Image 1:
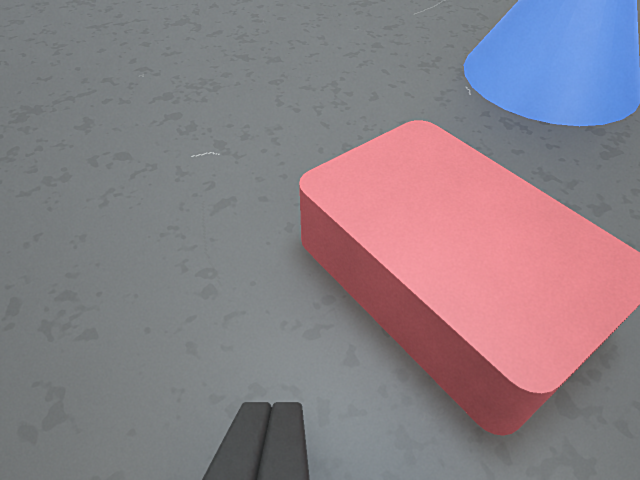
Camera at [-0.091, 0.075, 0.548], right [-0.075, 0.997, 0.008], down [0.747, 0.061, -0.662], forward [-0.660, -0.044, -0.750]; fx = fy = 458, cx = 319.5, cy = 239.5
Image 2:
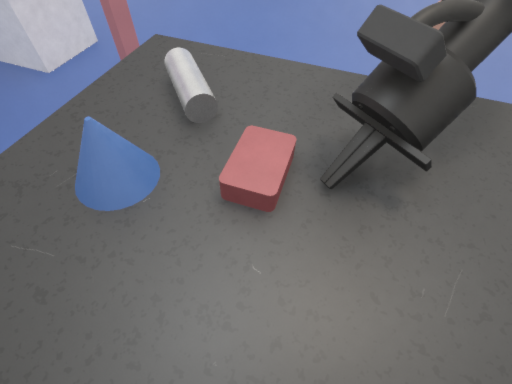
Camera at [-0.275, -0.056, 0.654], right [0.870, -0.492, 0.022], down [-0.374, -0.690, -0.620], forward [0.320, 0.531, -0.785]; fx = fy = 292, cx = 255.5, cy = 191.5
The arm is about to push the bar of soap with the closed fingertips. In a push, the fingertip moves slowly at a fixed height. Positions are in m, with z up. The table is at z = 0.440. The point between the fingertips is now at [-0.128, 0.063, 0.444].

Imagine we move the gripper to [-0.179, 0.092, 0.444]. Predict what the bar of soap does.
It slides, and turns clockwise by about 20° (seen from above).

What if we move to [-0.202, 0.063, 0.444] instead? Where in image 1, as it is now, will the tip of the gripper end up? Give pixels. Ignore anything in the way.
[304, 193]

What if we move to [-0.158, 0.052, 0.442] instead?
[249, 310]

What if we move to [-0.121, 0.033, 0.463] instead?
[101, 407]
